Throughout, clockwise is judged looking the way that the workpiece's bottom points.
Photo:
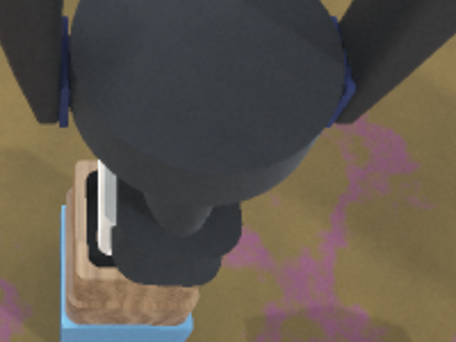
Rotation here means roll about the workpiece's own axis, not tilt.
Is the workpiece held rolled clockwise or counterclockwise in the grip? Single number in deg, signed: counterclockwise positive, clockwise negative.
-3
